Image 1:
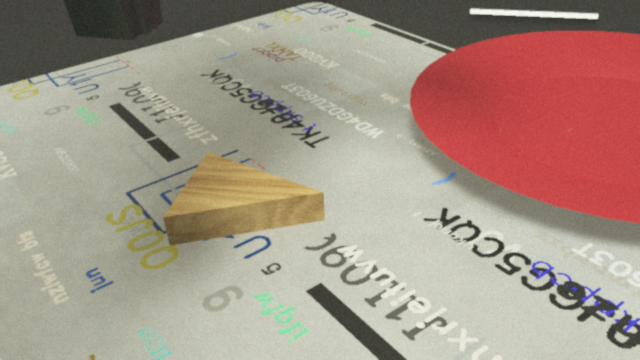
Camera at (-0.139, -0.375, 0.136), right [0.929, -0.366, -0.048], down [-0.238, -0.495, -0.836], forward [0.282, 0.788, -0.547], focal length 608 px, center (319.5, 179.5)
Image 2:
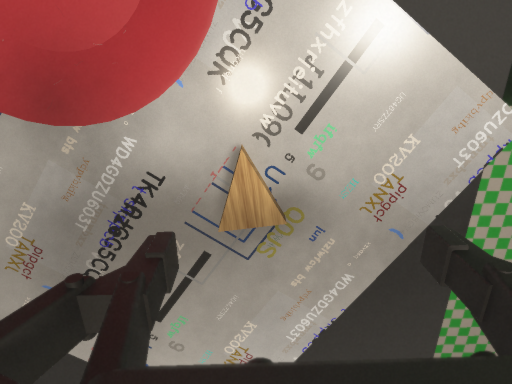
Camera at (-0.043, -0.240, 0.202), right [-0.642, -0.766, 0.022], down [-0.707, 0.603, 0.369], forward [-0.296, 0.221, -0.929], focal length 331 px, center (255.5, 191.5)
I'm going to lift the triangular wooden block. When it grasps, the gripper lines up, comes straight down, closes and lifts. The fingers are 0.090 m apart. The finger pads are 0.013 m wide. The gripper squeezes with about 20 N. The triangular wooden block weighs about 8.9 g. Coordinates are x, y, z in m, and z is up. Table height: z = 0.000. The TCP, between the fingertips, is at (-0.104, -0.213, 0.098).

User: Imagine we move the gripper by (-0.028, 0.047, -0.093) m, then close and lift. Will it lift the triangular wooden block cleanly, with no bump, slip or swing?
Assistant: No.

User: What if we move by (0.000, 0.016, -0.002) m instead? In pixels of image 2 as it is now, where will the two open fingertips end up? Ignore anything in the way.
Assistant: (147, 272) and (383, 266)

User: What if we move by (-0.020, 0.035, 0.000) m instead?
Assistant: (151, 330) and (372, 324)

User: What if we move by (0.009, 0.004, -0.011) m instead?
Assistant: (158, 225) and (388, 220)

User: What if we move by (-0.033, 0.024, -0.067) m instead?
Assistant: (210, 248) and (360, 244)

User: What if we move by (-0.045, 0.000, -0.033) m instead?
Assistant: (254, 274) and (434, 269)

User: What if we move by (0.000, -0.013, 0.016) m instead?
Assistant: (198, 253) and (484, 246)

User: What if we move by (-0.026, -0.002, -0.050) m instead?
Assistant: (233, 229) and (403, 225)
